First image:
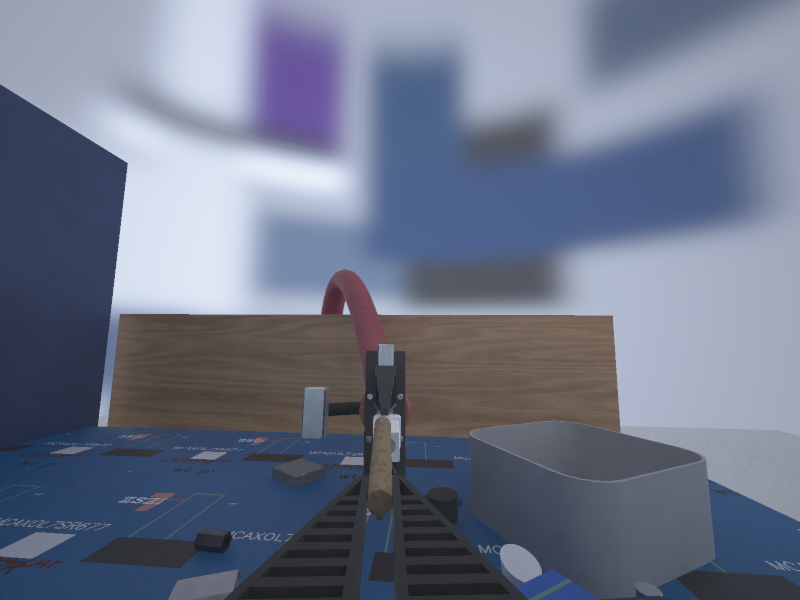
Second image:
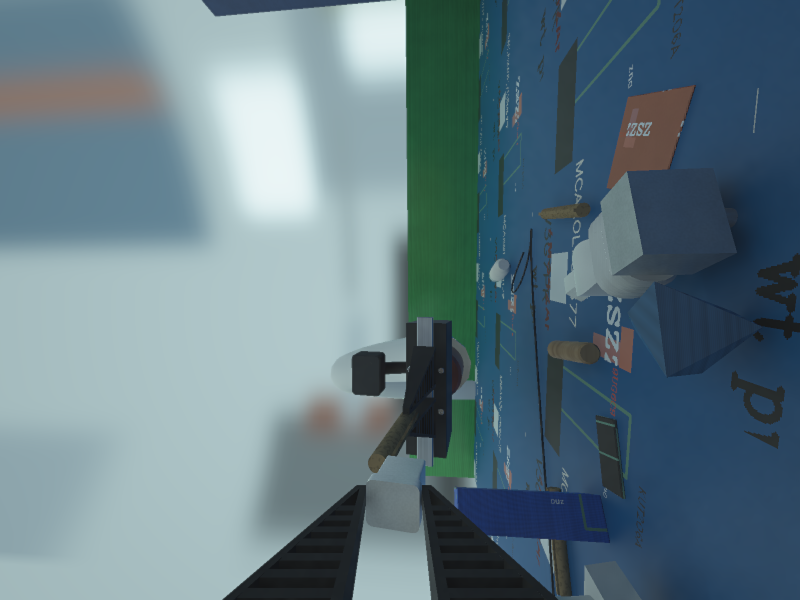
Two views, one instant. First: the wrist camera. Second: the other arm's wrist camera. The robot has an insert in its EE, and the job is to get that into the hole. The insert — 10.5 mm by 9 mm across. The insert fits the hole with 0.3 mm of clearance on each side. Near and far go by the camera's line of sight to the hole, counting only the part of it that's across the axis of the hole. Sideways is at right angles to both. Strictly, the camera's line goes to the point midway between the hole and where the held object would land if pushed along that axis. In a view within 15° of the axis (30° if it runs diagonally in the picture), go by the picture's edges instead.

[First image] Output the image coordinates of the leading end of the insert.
(382, 424)
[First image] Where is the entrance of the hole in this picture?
(387, 447)
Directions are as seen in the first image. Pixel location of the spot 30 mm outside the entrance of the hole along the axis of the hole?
(386, 476)
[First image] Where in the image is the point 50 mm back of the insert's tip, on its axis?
(380, 471)
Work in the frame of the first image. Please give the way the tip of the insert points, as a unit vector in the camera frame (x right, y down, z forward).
[-0.03, -0.02, 1.00]
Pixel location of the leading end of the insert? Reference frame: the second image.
(377, 464)
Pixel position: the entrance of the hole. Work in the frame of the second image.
(406, 473)
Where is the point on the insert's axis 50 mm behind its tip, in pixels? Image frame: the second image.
(402, 424)
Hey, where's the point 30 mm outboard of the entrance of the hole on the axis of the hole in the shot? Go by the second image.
(418, 445)
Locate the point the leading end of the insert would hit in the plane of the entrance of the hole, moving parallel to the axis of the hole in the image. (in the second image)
(377, 464)
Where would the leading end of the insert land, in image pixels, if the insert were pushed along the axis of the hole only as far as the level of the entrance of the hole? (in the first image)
(382, 424)
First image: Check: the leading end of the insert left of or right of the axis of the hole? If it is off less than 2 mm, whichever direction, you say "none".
Left
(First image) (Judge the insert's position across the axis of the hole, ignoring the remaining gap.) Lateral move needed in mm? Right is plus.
2.6 mm
